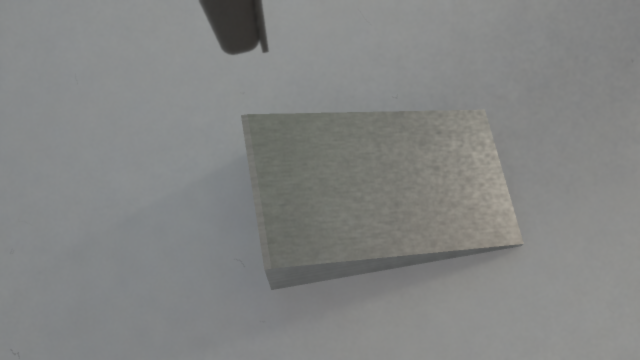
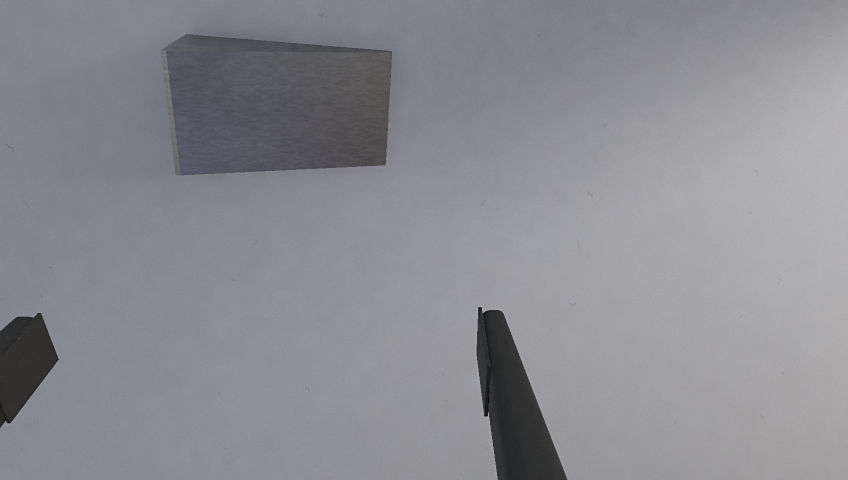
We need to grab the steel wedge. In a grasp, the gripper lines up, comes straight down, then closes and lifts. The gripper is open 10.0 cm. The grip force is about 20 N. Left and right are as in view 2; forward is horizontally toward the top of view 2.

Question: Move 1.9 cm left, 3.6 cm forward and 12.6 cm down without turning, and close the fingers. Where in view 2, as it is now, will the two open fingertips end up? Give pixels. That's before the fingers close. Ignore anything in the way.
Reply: [141, 54] and [403, 51]

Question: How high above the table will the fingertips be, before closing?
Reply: 1.3 cm

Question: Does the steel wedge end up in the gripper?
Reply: No.

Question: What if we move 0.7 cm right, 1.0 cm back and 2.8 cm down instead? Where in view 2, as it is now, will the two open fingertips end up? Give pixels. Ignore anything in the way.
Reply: [137, 302] and [492, 297]
